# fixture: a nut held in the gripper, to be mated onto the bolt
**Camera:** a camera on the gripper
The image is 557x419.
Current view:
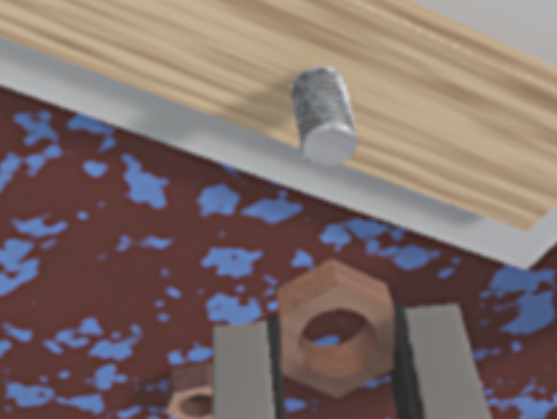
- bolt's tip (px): [329, 146]
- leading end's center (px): [331, 313]
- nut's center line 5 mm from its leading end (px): [335, 334]
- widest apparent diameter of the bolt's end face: 56 px
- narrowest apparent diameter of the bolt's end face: 40 px
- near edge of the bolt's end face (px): [326, 126]
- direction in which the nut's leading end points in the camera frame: [-0.06, -0.42, 0.91]
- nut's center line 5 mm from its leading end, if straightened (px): [336, 347]
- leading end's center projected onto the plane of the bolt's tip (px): [302, 147]
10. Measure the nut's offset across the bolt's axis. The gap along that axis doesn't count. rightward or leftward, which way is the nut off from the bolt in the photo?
leftward
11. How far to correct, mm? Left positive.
-4 mm
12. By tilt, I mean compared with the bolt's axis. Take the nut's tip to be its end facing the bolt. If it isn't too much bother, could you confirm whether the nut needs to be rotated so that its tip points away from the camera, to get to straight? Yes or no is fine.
No
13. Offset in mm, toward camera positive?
1 mm
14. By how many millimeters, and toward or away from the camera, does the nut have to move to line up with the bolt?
1 mm away from the camera.
